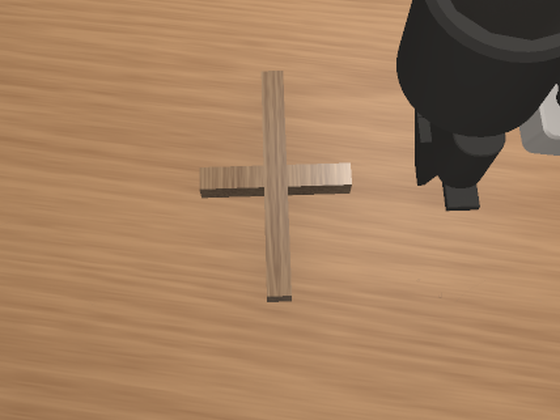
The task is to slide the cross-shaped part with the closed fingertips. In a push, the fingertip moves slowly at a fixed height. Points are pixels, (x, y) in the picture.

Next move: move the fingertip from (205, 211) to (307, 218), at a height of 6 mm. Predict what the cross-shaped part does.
It slides, and turns counterclockwise by about 20° (seen from above).
